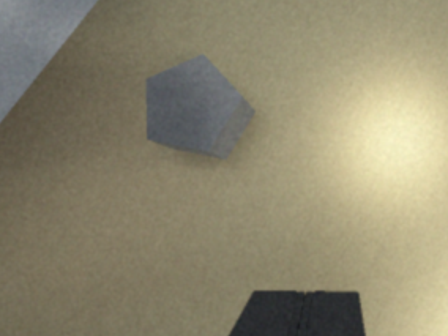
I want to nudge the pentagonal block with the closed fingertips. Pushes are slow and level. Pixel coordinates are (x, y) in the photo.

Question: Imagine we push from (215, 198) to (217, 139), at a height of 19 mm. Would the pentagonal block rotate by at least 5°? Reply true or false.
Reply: true
